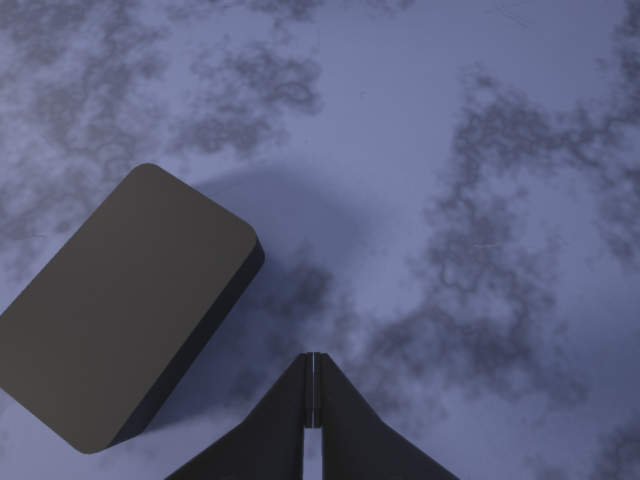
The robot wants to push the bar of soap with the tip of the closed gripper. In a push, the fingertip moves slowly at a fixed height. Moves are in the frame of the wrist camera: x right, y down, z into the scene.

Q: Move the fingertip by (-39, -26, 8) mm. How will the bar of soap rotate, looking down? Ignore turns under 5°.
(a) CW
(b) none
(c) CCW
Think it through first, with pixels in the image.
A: The push goes from (313, 361) to (197, 277).
In the image, it goes mostly left.
The center of mass is at (138, 297). Projected to the push's height, it's at (134, 296).
The push's line passes above the center of mass.
Pushing left, above the center of mass, turns it counterclockwise.
Answer: c
